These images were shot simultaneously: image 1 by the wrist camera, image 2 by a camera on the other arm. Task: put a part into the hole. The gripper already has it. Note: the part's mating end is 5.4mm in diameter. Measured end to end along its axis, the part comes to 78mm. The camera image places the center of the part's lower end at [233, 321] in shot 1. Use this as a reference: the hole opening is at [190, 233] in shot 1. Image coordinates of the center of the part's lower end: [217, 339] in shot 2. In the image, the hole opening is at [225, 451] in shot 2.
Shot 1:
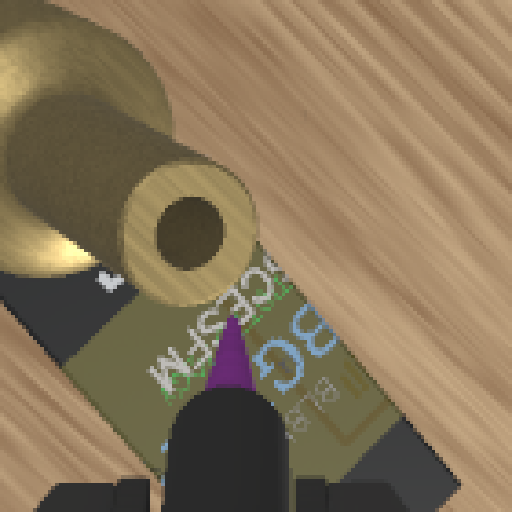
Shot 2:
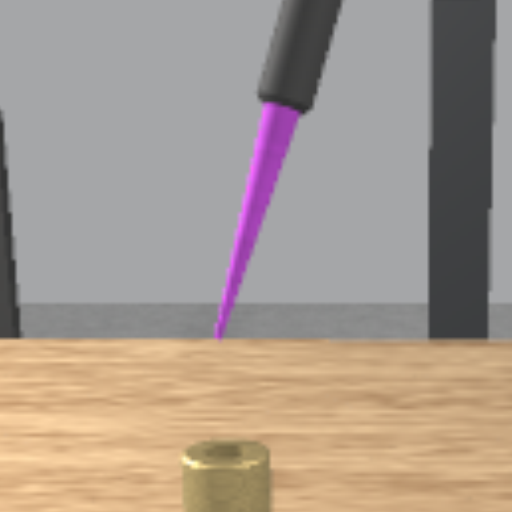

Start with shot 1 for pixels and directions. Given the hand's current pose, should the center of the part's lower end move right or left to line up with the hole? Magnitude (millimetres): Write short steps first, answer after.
Tip at [233, 321], hole at [190, 233]
Gap along the axis ≈ 16.1 mm
Pushed straight in, it lands at [168, 277]
Its miss has a component of 22.1 px left
Scale that way ≈ 10.76 px/mm
Offset = 22.1 / 10.76 = 2.1 mm
=> right, 2.1 mm

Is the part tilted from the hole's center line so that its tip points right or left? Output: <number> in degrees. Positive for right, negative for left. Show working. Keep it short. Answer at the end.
Tip at [233, 321]
30 mm back along its center line: [229, 422]
If it were straight, that would be at [380, 421]
The difference has a component of 141.1 px left
At about 12.98 px/mm, that's 141.1 / 12.98 = 10.9 mm
Its tail end leans asin(10.9 / 30) = 21° that way, so its tip points right
=> +21

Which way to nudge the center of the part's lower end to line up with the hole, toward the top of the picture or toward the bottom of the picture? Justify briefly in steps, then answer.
Tip at [233, 321], hole at [190, 233]
Gap along the axis ≈ 16.1 mm
Pushed straight in, it lands at [168, 277]
Its miss has a component of 42.6 px toward the bottom of the picture
Scale that way ≈ 11.27 px/mm
Offset = 42.6 / 11.27 = 3.8 mm
=> up
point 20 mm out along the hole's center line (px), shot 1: [273, 285]
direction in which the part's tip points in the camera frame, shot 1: [0.01, -0.03, 1.00]
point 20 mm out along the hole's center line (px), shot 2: [220, 319]
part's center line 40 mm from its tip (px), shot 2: [292, 73]
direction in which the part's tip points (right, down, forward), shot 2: [-0.27, 0.96, 0.08]
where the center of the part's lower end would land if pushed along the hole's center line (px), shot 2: [221, 442]
